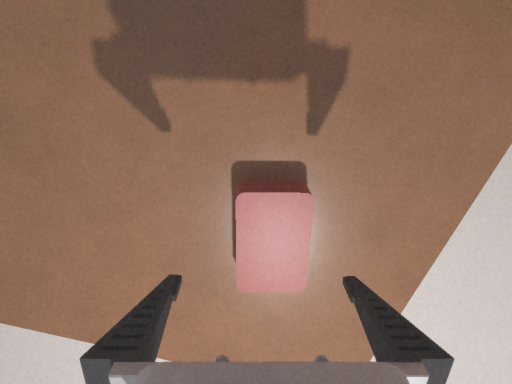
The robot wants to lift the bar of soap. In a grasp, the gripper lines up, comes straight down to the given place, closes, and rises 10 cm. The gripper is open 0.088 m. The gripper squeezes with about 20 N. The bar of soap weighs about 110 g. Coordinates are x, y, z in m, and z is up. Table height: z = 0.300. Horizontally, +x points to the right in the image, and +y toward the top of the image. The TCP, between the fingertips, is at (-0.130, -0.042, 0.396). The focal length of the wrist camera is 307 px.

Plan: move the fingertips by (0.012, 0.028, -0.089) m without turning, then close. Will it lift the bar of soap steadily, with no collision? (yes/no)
no

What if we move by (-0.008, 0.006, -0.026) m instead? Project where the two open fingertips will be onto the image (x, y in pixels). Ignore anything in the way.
(176, 243) and (318, 245)

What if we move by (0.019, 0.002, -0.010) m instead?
(218, 263) and (370, 265)

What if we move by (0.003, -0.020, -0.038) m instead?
(200, 266) and (328, 267)

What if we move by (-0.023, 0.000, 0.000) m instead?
(138, 278) and (300, 279)

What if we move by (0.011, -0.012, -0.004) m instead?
(204, 290) and (356, 291)

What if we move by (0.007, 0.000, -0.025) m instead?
(202, 251) and (342, 253)
